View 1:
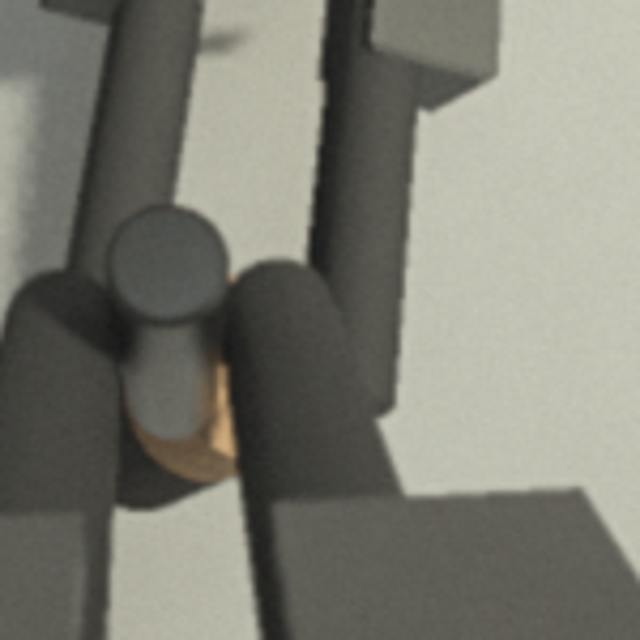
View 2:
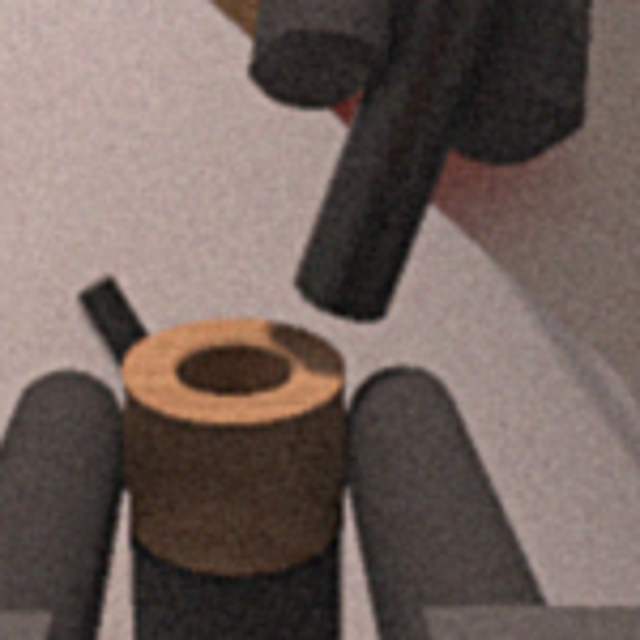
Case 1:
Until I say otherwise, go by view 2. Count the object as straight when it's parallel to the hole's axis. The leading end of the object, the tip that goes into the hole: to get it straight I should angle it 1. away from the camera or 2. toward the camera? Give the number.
1

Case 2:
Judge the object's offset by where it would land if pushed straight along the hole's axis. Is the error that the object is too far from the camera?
Yes

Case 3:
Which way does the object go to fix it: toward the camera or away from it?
Toward the camera, 7.6 mm.

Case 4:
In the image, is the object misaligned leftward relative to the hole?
No

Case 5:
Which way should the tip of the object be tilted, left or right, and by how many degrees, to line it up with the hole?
Right, 19 degrees

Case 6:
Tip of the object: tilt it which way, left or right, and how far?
19° to the right

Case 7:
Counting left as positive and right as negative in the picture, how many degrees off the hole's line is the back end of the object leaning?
-19°
